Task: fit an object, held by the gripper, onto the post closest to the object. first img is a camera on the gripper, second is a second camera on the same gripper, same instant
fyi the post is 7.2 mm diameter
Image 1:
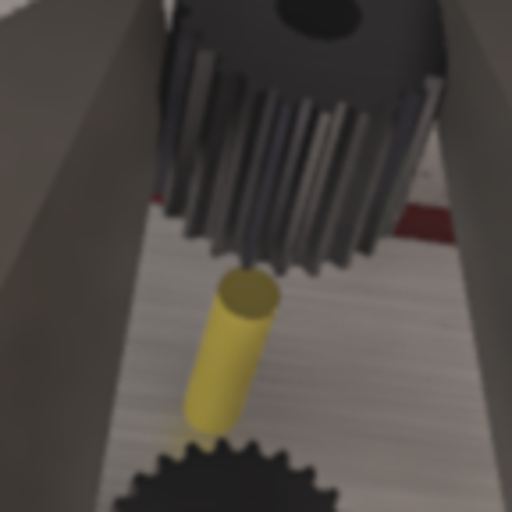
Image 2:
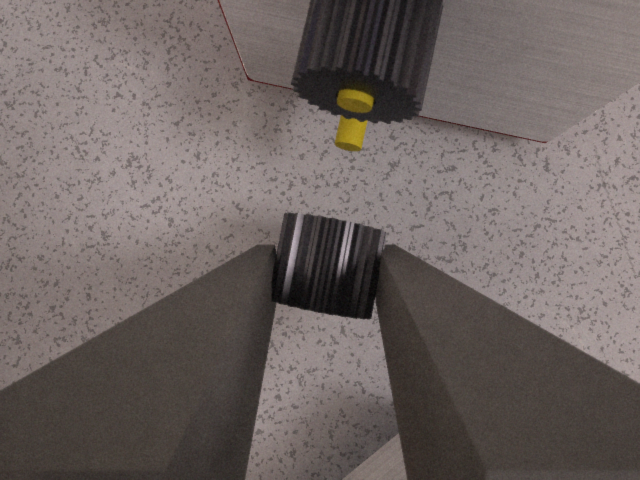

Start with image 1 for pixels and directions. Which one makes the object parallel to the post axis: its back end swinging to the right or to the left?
right
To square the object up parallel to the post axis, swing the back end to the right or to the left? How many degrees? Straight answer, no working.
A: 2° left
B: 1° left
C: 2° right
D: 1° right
C
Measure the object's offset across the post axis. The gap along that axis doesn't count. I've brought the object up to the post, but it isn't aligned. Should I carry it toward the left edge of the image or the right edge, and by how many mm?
The right edge, 1 mm
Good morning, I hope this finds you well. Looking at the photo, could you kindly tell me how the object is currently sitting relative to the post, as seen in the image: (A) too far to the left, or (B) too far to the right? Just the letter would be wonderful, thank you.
A
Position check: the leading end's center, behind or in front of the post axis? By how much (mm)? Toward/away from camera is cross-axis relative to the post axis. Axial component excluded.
0 mm
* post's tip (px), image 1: (249, 292)
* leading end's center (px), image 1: (276, 171)
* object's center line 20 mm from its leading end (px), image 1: (314, 25)
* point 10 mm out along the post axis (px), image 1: (267, 236)
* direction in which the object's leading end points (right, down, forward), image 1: [-0.19, 0.78, 0.60]
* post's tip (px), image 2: (347, 146)
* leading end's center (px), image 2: (335, 223)
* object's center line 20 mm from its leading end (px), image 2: (320, 300)
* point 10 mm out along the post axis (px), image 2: (339, 183)
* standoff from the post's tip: 20 mm
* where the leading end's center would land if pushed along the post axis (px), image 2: (352, 147)
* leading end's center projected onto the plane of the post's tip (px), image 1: (239, 291)
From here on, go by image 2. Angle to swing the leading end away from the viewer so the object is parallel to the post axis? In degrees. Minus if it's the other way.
2
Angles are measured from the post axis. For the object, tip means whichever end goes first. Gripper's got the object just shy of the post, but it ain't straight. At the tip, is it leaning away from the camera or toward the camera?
Toward
